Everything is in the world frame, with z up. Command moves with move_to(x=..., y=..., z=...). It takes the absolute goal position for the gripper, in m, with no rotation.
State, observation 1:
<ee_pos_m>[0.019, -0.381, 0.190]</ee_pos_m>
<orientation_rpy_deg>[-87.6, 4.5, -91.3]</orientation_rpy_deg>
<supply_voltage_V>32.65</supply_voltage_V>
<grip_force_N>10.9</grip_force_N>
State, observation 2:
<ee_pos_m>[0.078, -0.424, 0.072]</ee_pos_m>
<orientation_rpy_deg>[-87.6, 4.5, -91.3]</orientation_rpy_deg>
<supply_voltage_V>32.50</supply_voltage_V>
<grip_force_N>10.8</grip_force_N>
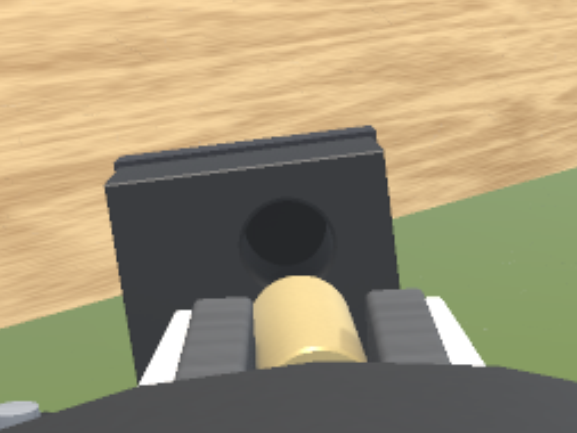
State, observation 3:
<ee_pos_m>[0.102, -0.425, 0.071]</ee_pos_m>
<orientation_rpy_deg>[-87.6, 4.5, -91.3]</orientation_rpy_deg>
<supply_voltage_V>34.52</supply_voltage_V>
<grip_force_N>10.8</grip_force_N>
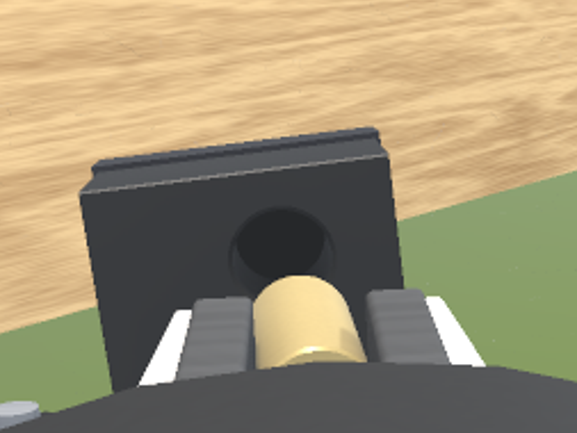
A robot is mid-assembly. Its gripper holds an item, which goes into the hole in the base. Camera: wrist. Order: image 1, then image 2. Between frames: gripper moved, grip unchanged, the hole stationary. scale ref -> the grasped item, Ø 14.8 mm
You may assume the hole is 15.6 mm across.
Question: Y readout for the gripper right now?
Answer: -0.425 m
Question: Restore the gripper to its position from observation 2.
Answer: move_to(x=0.078, y=-0.424, z=0.072)
